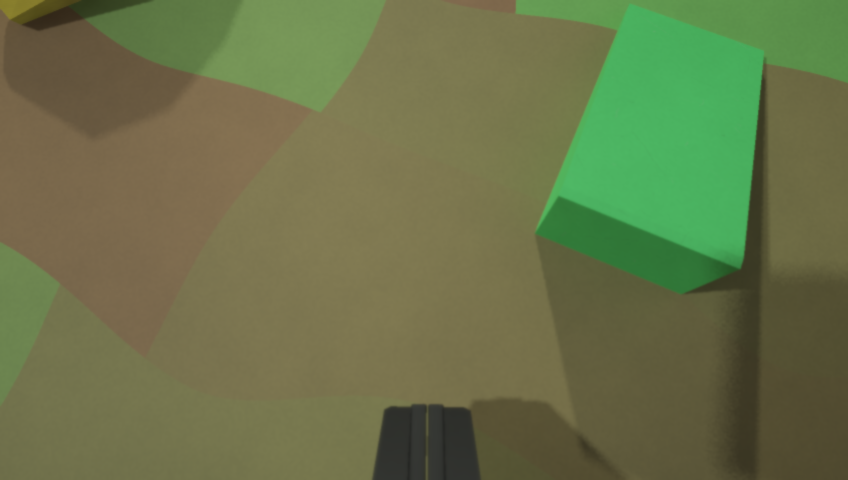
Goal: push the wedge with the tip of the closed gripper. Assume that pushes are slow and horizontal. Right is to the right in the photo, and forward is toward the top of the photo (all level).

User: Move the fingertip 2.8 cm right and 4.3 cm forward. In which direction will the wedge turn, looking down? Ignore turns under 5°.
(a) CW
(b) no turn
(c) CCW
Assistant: a

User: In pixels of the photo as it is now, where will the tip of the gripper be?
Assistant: [583, 172]

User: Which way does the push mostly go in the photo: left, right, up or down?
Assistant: up

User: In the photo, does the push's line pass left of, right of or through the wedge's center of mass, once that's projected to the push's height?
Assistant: Left of it
